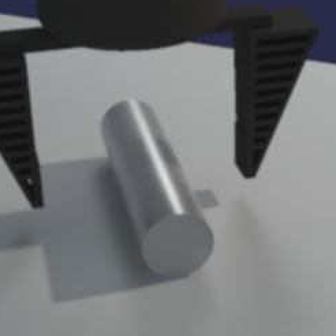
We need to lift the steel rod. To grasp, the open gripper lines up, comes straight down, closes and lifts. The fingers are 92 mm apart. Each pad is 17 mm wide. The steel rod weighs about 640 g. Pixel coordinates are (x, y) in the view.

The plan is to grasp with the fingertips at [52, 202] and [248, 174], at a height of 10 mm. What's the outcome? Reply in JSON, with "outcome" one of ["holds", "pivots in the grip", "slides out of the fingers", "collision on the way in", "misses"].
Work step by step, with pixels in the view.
Way in: clear.
The fingers overlap it by 19 mm from their tips.
Width at the pads: 29 mm
Once gripped, the pads press on it head-on.
Weight: about 640 g
Center of mass: [151, 179], 1 mm horizontally from the middle of where it's gripped
The pads can hold that.
Answer: {"outcome": "holds"}
